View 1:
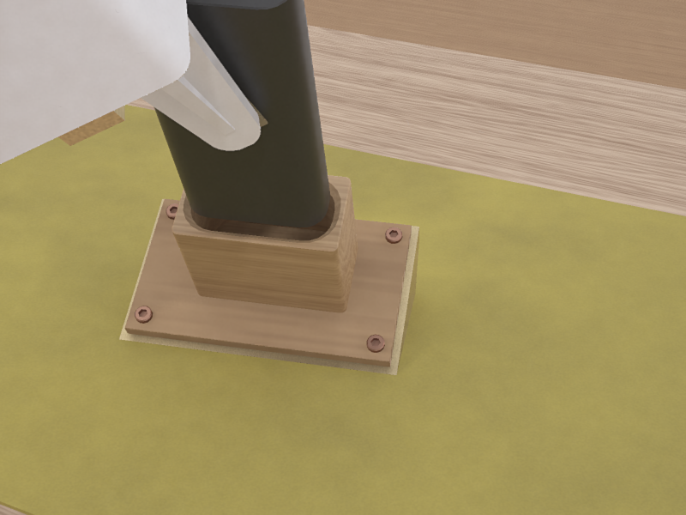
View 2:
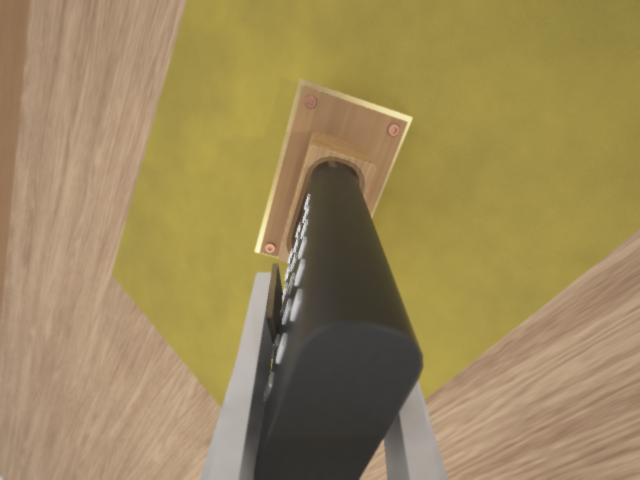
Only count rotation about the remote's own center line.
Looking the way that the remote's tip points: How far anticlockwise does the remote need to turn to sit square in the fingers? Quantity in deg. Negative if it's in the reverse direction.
17.6
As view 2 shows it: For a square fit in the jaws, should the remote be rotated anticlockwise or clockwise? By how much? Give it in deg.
anticlockwise, 17.6°
